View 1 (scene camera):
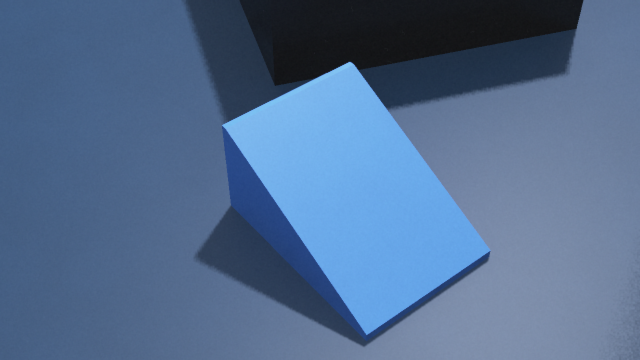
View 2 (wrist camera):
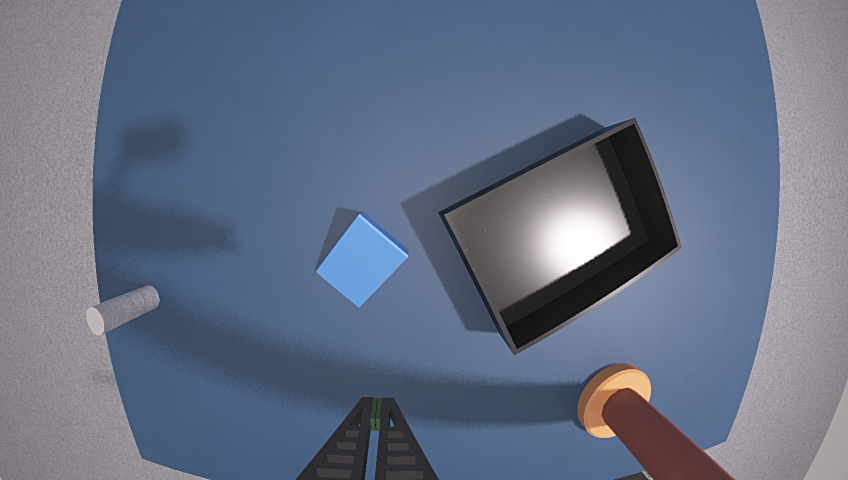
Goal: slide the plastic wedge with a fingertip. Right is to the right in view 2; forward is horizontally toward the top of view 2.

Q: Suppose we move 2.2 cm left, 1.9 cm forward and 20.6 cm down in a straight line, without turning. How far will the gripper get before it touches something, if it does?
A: About 18.1 cm
